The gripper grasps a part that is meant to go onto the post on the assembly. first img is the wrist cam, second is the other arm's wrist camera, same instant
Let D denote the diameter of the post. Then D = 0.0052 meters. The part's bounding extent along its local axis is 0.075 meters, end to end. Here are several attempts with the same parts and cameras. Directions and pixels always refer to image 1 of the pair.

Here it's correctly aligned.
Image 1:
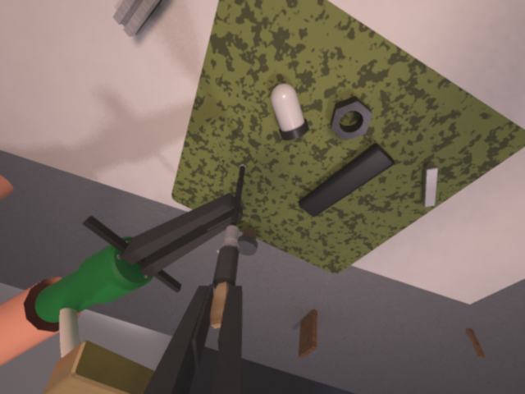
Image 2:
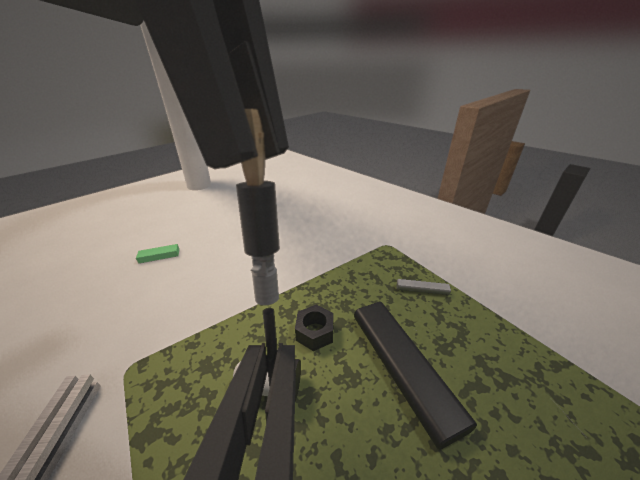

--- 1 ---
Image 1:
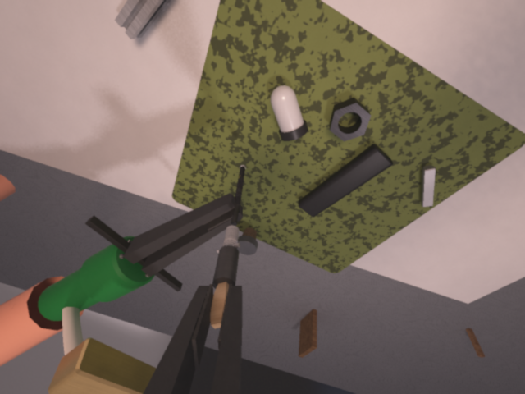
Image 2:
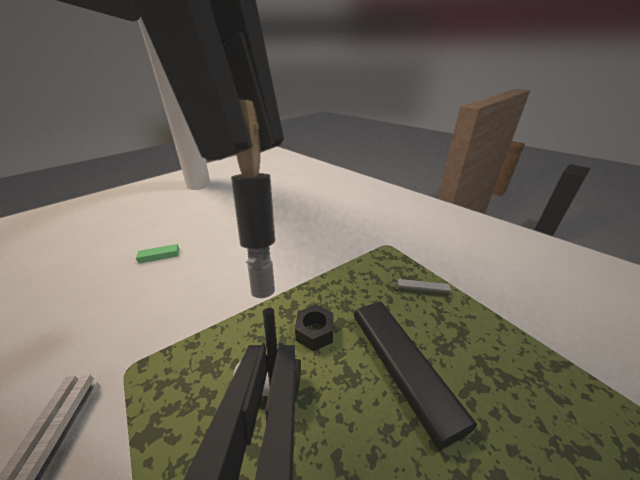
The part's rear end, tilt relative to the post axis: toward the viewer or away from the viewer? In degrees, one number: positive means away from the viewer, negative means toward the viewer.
0
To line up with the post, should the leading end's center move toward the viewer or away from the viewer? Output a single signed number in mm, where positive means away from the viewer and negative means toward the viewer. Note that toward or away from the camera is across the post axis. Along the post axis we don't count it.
2.1
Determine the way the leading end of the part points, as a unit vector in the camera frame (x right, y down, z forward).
[0.00, -0.56, 0.83]

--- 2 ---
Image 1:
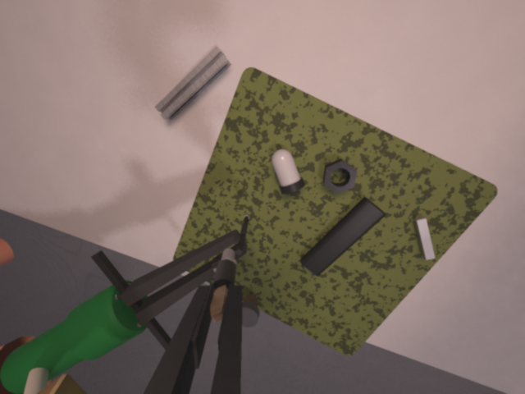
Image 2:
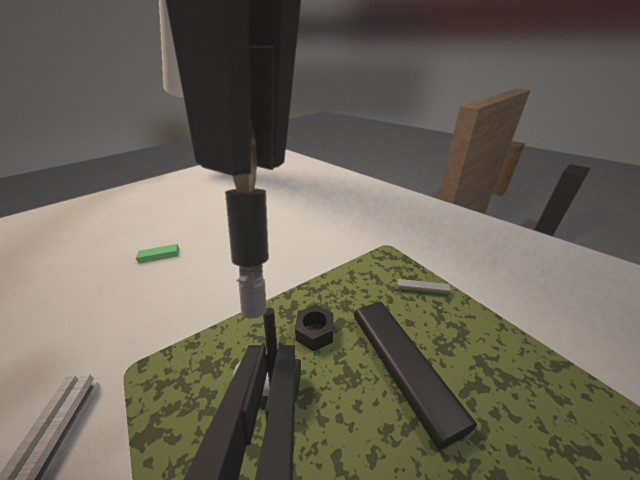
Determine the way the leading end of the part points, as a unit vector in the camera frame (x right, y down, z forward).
[-0.07, -0.19, 0.98]

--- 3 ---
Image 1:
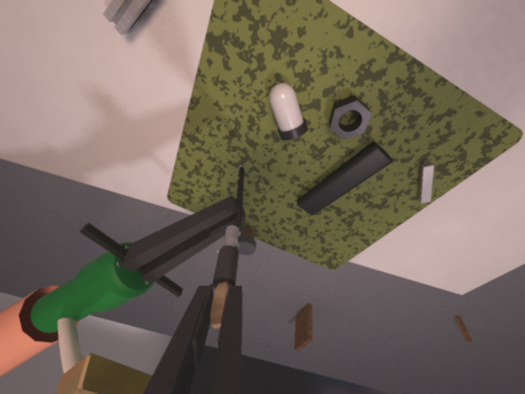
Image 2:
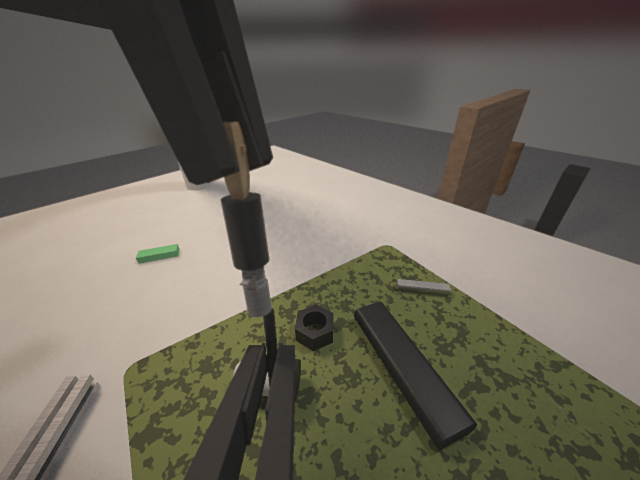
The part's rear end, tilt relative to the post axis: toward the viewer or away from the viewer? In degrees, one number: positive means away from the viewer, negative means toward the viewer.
-1
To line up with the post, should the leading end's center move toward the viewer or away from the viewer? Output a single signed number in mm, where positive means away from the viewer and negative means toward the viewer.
0.9
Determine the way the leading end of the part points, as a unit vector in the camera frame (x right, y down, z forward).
[0.00, -0.56, 0.83]
